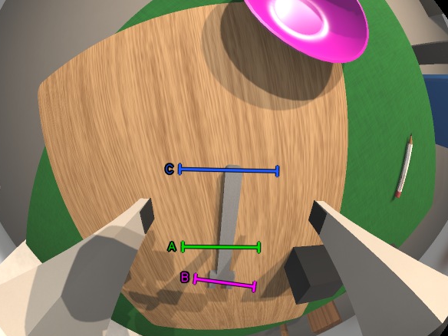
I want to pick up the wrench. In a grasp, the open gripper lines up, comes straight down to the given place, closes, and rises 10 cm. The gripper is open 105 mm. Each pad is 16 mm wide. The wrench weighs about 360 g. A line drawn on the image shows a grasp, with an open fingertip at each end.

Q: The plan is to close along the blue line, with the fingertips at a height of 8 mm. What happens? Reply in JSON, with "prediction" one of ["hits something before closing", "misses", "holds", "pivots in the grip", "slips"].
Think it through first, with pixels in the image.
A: Open fingertips: [179, 169] and [277, 171]
Way in: clear.
The fingers overlap it by 3 mm from their tips.
Width at the pads: 17 mm
Once gripped, the pads press on it head-on.
Weight: about 360 g
Center of mass: [225, 248], 113 mm horizontally from the middle of where it's gripped
That's more twist than the pads can resist.
Answer: {"prediction": "pivots in the grip"}
